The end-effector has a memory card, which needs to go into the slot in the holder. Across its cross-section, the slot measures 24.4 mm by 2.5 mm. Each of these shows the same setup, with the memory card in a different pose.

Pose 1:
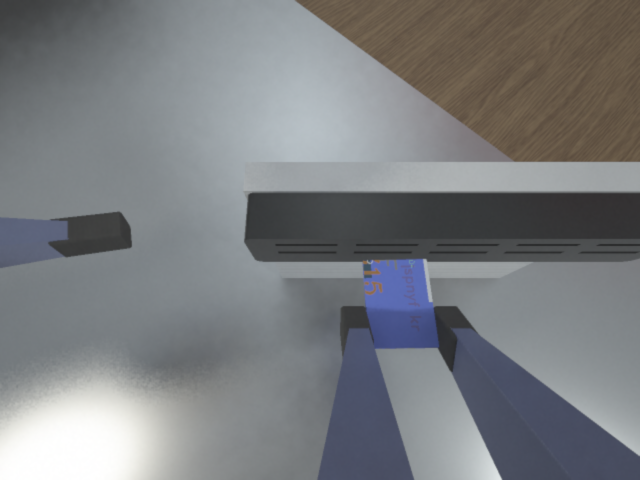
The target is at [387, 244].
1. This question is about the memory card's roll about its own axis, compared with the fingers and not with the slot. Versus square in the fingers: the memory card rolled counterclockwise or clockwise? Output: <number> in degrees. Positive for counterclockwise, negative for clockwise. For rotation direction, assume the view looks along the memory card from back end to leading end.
0.0
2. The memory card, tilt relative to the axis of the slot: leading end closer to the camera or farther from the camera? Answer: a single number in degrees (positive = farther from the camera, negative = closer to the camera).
1.8
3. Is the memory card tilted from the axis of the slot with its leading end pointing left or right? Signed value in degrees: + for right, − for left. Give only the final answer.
-1.4
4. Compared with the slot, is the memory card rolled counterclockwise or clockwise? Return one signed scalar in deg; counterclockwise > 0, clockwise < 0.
0.0
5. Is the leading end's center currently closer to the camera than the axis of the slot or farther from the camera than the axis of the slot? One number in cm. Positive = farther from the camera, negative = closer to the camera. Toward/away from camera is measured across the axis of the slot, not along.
-0.12

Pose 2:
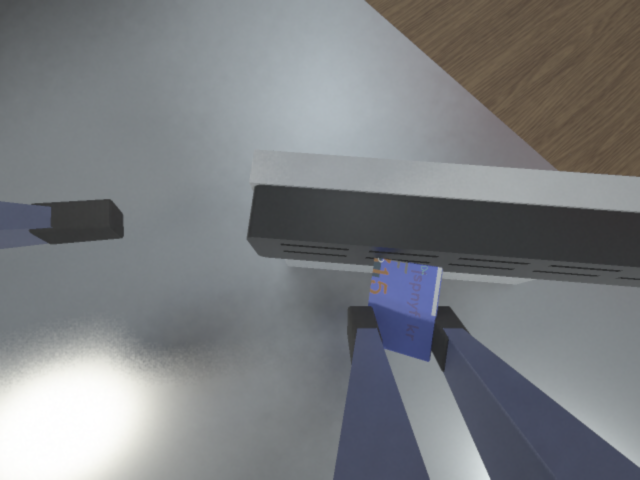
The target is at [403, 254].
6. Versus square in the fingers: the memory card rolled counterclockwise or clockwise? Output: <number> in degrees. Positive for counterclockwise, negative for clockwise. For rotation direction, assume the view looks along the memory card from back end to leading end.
30.5
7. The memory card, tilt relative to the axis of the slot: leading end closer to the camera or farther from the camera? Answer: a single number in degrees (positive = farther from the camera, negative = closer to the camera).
-15.6
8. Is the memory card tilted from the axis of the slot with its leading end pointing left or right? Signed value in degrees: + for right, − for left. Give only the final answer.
7.1
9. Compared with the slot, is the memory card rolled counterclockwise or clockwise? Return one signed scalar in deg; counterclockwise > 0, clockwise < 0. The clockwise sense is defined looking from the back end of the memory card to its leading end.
28.5
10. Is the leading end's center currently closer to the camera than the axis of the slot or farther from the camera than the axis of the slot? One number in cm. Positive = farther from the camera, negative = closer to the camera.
0.13

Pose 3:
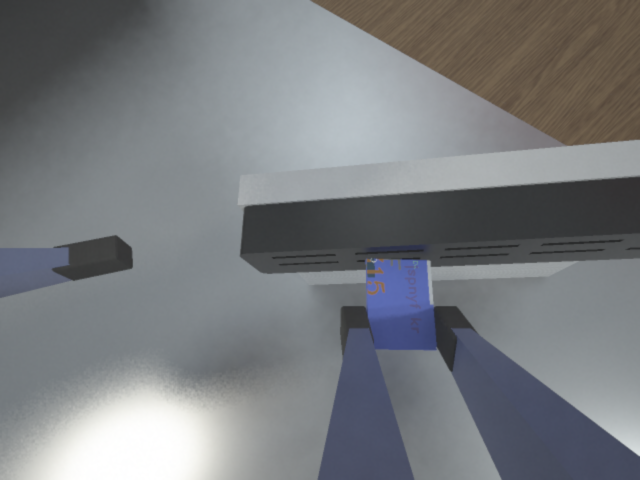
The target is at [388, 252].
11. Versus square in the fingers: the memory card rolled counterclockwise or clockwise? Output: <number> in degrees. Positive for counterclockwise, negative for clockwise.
-5.1
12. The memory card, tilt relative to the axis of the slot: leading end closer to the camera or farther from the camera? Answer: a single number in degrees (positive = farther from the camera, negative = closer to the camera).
-4.0
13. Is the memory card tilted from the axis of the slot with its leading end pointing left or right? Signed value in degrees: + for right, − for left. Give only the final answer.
1.9
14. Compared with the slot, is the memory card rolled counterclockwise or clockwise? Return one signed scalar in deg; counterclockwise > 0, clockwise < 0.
-14.4
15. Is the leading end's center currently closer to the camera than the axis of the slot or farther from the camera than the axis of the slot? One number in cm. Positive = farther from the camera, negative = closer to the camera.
0.53

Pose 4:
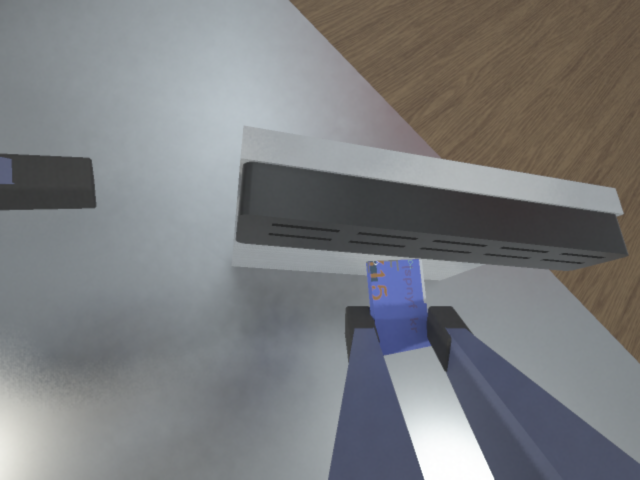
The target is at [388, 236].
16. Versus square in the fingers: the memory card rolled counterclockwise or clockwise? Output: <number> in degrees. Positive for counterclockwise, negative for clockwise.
-27.0
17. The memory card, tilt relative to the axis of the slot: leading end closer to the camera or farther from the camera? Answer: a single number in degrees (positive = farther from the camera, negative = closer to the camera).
-12.6
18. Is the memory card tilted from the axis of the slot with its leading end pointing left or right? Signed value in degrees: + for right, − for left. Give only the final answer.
-1.7
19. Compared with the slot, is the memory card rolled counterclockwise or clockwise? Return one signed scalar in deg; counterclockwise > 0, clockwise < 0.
-11.4
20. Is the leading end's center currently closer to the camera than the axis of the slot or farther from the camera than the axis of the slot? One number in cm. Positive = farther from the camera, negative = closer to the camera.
-0.09

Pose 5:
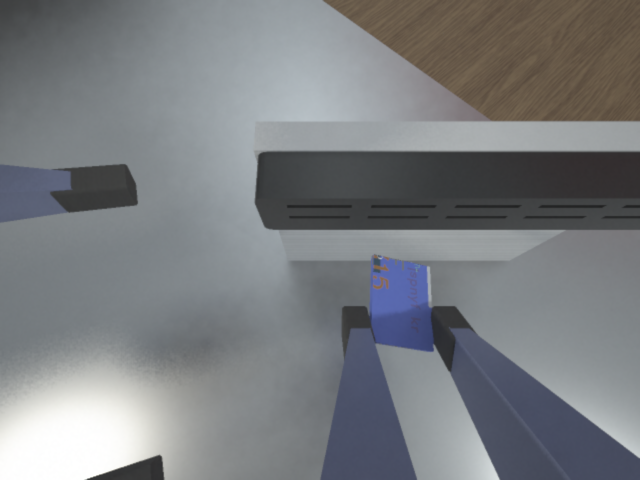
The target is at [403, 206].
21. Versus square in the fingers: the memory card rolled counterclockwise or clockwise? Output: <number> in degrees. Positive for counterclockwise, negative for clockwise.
-17.5
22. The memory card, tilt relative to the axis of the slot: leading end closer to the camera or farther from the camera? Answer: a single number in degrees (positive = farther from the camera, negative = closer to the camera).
6.9
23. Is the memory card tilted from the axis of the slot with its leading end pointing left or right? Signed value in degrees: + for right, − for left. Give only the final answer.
4.0
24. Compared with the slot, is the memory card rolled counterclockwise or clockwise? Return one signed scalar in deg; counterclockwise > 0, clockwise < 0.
-17.3
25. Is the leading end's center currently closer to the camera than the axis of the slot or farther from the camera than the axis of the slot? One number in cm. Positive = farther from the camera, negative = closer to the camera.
0.96

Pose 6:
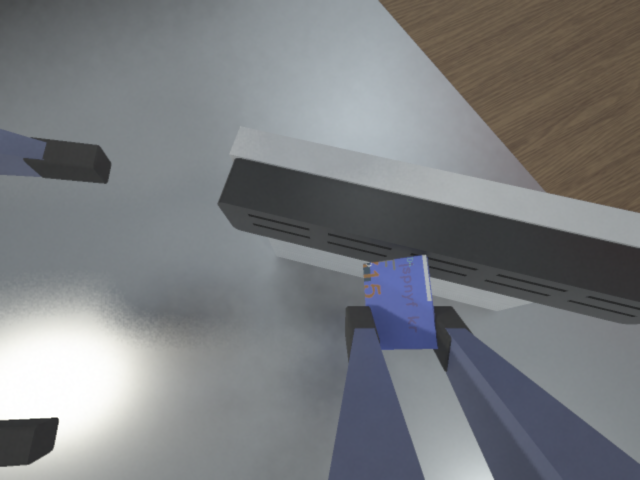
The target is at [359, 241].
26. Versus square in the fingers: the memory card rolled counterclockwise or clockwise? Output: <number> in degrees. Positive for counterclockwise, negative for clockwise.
28.7
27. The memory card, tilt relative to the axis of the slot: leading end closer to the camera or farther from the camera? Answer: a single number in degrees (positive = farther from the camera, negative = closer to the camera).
-2.9
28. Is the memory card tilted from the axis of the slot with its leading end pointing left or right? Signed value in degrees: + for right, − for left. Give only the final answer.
-15.8
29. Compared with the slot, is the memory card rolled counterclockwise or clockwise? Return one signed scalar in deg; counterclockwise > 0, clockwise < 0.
28.4
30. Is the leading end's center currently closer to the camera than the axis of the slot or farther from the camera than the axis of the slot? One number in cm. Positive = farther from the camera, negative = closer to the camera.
0.36
